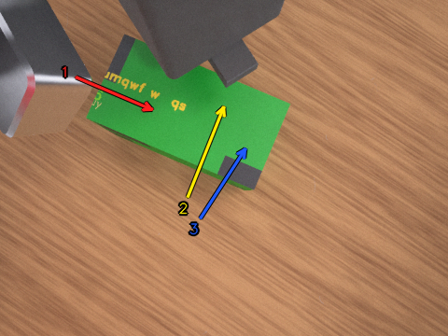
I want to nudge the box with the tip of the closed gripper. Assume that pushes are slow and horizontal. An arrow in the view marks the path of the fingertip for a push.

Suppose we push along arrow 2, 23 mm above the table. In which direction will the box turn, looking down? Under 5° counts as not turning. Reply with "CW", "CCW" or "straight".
CCW
